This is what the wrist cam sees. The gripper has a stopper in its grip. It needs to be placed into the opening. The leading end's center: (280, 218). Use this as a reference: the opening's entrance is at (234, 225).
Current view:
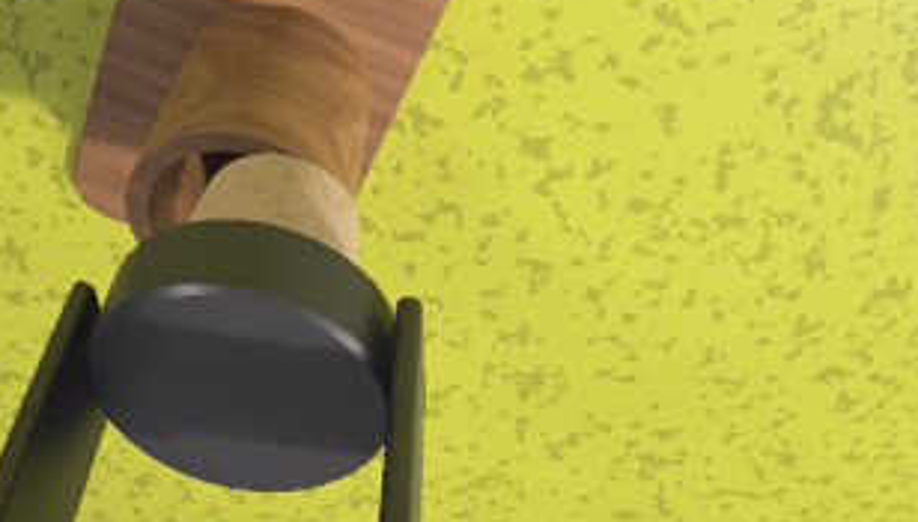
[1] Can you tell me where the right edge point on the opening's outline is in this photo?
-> (321, 250)
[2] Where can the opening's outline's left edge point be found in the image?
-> (148, 198)
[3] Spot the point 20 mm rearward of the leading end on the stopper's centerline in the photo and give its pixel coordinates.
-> (260, 299)
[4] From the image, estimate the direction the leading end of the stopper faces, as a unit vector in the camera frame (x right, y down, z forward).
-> [-0.02, -0.45, 0.89]
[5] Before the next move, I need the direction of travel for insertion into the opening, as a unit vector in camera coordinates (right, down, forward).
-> [-0.02, -0.45, 0.89]
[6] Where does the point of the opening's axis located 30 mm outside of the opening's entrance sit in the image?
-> (199, 346)
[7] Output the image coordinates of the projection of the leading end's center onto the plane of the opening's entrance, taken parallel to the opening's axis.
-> (284, 200)
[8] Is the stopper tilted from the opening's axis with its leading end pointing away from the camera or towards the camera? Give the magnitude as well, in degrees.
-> 0°
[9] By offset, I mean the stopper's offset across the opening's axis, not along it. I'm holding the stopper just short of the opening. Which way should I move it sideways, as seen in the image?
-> Left.
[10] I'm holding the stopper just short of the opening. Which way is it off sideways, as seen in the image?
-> Right.
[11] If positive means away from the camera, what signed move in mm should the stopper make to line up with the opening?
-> +8.9 mm
